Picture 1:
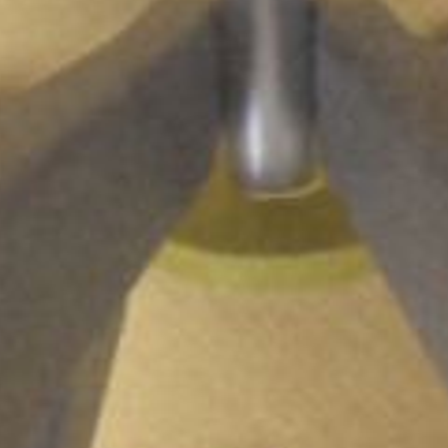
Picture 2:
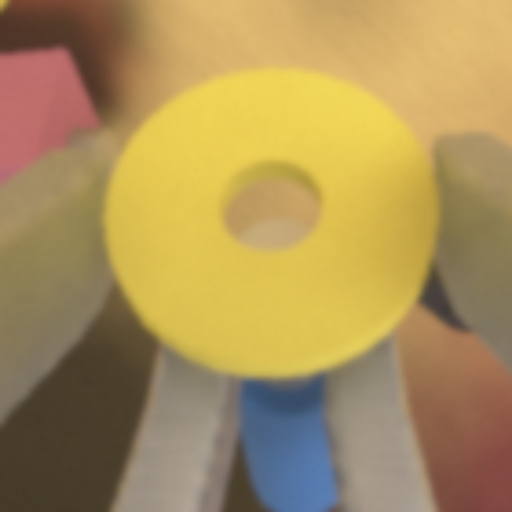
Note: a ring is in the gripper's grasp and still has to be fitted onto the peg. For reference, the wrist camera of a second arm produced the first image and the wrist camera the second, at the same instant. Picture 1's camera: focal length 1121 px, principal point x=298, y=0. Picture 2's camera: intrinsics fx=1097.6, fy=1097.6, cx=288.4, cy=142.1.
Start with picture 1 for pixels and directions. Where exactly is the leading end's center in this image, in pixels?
x=278, y=176
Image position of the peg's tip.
x=273, y=173
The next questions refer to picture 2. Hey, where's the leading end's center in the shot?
x=273, y=222
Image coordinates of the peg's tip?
x=277, y=260
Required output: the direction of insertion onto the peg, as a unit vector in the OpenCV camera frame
[0.04, 0.52, 0.85]
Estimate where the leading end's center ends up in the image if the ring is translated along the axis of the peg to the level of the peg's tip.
x=273, y=231
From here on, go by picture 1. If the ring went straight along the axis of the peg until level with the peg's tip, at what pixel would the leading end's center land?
x=277, y=159
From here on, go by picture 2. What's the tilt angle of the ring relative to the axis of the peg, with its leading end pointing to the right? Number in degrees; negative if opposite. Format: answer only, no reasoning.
0
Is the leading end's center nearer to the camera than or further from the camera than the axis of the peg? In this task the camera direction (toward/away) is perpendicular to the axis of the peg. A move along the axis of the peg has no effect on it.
further
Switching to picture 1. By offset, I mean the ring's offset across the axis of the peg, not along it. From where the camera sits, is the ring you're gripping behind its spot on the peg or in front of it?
Behind
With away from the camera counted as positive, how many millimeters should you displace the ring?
-4 mm
